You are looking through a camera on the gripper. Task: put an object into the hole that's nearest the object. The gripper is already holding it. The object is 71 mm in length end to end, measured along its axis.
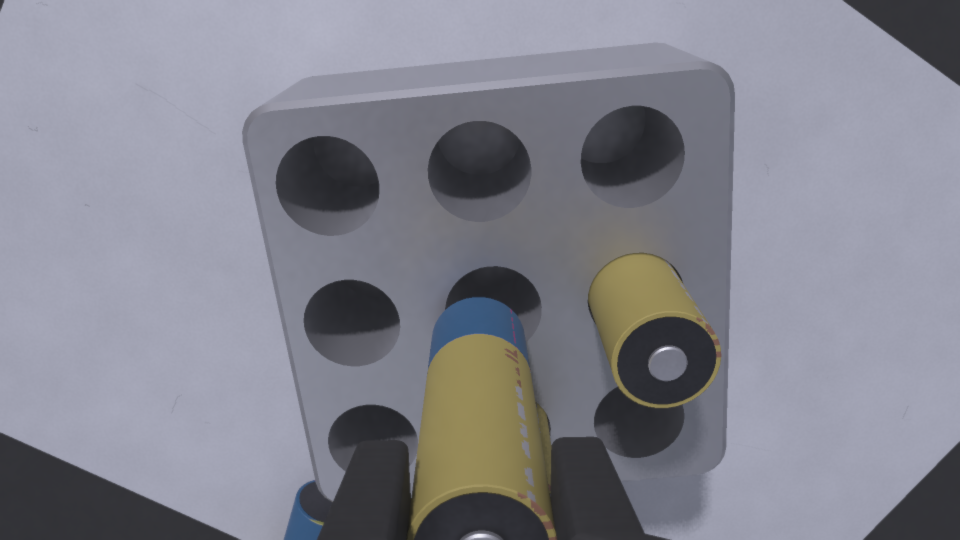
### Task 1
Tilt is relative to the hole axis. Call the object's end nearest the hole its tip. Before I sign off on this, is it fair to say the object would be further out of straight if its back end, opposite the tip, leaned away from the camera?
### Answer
No
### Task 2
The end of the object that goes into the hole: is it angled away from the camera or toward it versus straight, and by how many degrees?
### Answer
Away from the camera, 3°
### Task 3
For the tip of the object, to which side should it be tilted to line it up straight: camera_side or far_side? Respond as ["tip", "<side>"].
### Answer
["tip", "camera_side"]
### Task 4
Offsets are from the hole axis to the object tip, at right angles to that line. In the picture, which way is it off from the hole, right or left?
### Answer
left
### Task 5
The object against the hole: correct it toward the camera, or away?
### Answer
toward the camera
